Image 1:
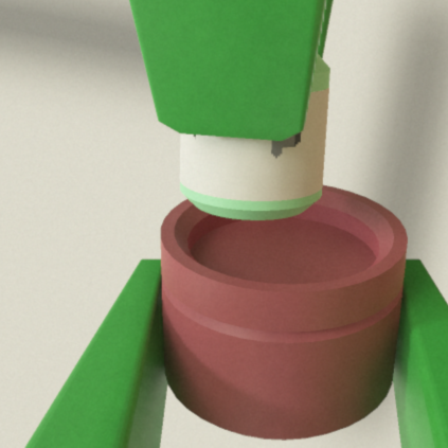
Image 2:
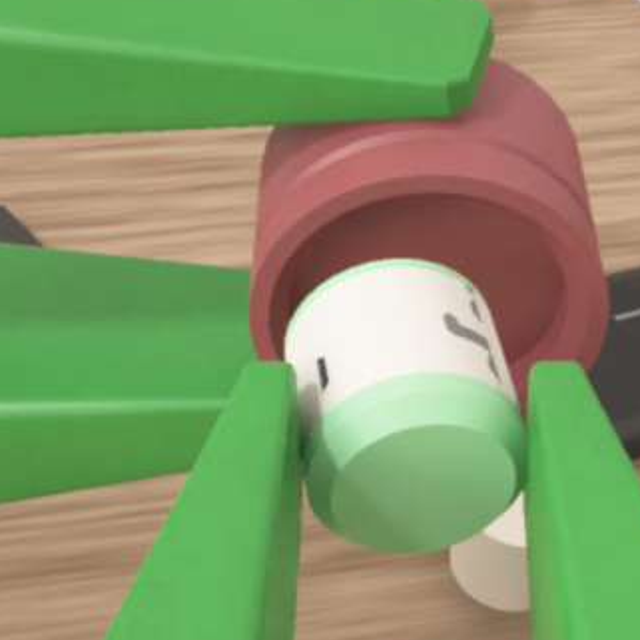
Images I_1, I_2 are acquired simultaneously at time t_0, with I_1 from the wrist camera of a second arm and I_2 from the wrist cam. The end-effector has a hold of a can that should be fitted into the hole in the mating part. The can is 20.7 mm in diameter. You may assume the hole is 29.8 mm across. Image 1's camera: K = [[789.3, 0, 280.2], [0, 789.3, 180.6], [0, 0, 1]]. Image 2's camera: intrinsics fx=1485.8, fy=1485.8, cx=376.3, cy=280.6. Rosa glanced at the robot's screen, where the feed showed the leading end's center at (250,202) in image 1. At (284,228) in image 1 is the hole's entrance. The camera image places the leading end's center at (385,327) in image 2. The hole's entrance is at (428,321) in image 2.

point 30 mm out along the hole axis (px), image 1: (291,36)
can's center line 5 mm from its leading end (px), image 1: (251,169)
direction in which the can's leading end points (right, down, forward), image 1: [-0.05, 0.96, 0.26]
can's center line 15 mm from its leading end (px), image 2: (410,433)
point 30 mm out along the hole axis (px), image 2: (441,540)
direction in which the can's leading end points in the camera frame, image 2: [-0.15, -0.63, 0.76]
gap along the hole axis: 6.1 mm
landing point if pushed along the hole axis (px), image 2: (384,288)
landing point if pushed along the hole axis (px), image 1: (249,239)

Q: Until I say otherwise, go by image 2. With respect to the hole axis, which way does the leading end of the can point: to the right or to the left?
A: left

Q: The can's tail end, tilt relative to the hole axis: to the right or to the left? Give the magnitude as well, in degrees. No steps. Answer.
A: right, 8°

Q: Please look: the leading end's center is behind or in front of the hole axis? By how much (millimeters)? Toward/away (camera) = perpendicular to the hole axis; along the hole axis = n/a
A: in front, 4.8 mm

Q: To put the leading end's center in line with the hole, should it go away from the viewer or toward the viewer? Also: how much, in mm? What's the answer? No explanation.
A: away, 4.8 mm

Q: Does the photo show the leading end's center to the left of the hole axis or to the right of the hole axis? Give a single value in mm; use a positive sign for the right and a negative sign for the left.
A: -4.4

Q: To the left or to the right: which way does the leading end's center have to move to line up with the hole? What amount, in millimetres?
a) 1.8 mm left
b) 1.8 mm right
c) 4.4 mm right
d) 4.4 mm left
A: c
